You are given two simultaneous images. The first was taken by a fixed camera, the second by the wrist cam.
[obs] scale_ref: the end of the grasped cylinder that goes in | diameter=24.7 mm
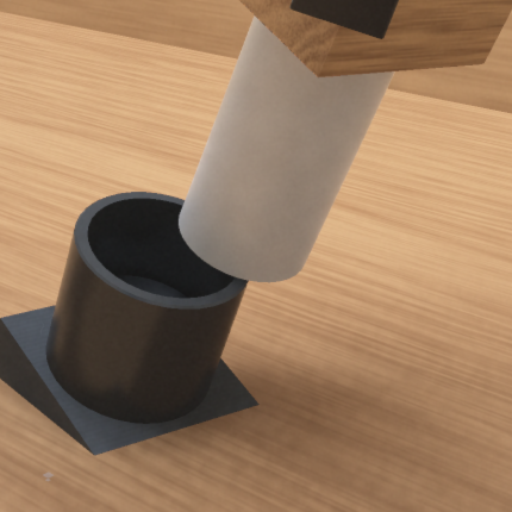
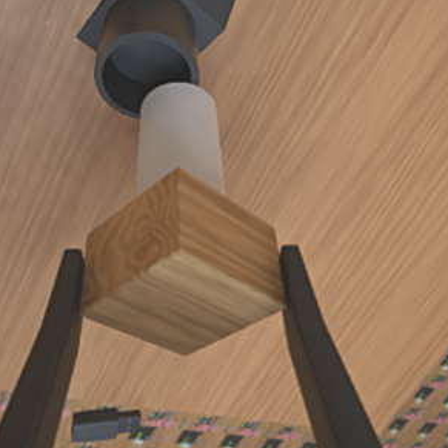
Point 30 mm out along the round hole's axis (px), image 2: [142, 141]
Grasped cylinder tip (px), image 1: [242, 237]
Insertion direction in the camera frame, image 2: [-0.03, -0.69, 0.73]
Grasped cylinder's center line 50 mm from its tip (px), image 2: [181, 236]
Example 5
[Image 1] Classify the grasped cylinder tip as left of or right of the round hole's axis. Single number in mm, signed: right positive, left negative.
13.1
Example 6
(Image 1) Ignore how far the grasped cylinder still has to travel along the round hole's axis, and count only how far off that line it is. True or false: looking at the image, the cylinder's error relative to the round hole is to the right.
True
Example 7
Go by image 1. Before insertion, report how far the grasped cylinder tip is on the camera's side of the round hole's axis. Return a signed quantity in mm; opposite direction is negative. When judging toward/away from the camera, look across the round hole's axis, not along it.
-9.1
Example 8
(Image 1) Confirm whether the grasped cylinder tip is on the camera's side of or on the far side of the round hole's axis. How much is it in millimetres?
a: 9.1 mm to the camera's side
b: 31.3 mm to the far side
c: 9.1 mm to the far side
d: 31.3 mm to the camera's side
c
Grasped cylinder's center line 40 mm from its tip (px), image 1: [320, 52]
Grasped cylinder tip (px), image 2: [178, 113]
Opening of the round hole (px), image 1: [163, 245]
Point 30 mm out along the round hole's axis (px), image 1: [206, 106]
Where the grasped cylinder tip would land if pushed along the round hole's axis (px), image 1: [241, 240]
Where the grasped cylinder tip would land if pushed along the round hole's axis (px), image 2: [178, 111]
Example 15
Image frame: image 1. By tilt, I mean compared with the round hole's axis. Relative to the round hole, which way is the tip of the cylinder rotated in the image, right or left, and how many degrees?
Left, 3 degrees
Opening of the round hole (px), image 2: [147, 79]
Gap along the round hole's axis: 0.8 mm
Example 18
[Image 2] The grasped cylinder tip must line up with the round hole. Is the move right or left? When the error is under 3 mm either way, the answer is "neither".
Left
